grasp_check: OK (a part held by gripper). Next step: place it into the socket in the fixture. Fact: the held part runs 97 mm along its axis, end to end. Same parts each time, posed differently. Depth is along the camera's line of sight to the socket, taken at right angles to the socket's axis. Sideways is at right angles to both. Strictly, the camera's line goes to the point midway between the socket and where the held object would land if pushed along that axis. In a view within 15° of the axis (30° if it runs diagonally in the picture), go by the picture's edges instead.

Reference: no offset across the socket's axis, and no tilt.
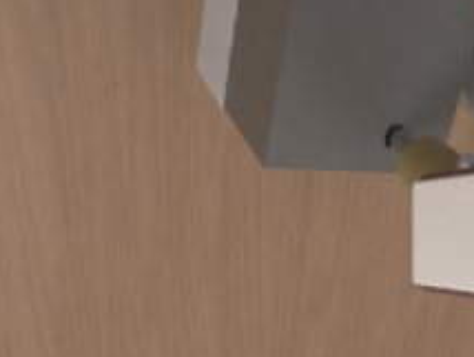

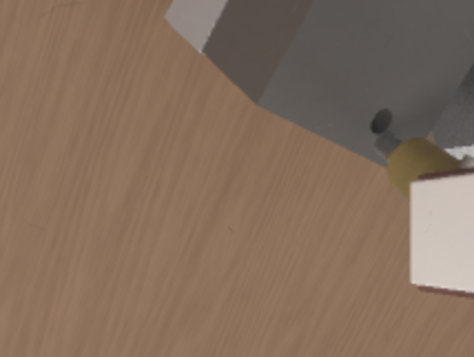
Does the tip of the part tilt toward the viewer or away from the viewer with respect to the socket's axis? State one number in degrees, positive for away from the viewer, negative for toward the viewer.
0
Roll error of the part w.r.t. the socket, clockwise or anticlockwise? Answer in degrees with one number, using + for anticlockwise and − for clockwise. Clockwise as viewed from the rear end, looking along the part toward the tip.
3
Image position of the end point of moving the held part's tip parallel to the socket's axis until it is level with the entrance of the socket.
(374, 134)
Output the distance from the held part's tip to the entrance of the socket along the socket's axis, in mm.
4.5 mm

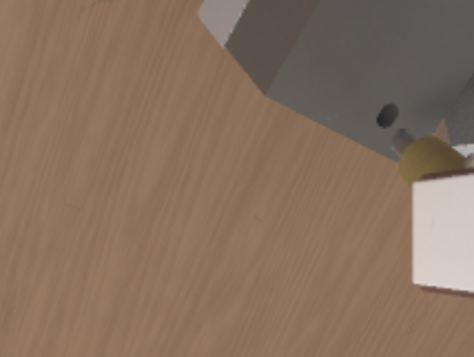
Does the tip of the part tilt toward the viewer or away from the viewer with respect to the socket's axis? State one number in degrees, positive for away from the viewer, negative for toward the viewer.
0
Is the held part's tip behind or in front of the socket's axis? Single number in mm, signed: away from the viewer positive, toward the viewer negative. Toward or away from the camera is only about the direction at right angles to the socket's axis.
-0.5
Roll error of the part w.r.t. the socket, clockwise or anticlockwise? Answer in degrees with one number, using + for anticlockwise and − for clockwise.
7
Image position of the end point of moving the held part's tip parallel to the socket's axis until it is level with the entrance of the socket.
(380, 121)
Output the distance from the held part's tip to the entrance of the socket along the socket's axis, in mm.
11.6 mm

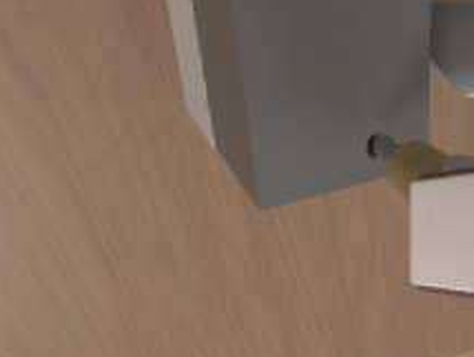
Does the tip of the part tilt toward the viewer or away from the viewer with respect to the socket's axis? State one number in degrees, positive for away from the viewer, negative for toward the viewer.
-2
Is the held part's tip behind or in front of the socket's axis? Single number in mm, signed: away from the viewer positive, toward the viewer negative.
-4.1
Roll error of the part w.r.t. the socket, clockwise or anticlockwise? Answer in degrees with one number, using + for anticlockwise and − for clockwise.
-2
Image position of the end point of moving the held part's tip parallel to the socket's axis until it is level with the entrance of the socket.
(369, 134)
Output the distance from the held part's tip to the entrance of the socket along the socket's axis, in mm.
7.1 mm

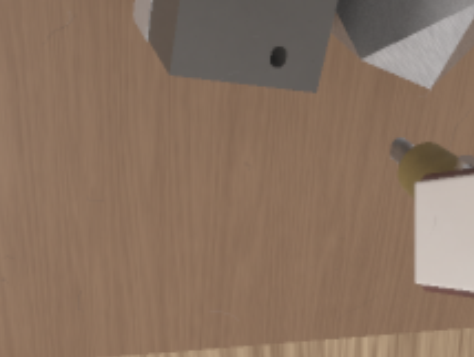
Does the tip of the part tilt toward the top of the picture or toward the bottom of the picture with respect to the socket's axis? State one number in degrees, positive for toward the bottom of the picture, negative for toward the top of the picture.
1
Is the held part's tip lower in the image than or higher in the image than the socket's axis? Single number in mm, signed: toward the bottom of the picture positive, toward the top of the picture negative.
5.8
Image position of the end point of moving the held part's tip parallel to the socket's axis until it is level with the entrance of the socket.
(311, 71)
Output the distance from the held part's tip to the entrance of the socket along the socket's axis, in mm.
62.8 mm

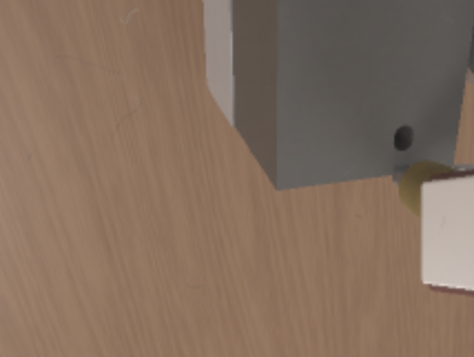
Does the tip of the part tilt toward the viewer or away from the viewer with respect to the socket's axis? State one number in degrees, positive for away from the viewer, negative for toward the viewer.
8
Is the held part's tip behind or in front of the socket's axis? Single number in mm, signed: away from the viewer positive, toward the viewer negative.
5.9
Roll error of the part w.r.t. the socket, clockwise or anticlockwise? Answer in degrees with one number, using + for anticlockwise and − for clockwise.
-10
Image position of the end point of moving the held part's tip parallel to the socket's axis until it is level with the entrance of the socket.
(398, 172)
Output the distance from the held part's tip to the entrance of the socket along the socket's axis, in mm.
0.9 mm

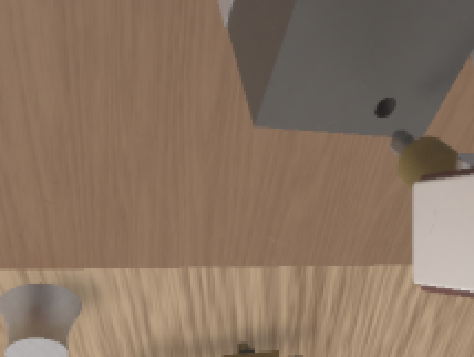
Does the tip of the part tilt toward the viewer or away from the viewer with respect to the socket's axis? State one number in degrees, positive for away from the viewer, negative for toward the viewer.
16
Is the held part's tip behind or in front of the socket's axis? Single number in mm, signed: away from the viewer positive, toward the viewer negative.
0.2
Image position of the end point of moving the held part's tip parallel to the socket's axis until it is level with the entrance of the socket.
(385, 108)
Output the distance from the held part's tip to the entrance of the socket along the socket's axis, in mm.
11.3 mm

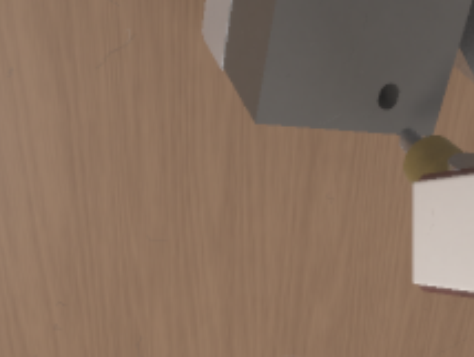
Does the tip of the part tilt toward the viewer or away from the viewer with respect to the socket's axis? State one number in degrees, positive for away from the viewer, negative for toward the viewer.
0
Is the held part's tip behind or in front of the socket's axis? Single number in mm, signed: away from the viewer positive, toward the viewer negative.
7.6
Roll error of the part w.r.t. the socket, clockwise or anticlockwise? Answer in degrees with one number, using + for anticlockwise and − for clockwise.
18
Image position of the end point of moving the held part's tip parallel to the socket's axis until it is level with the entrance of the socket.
(395, 126)
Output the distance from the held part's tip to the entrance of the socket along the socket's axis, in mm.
7.3 mm
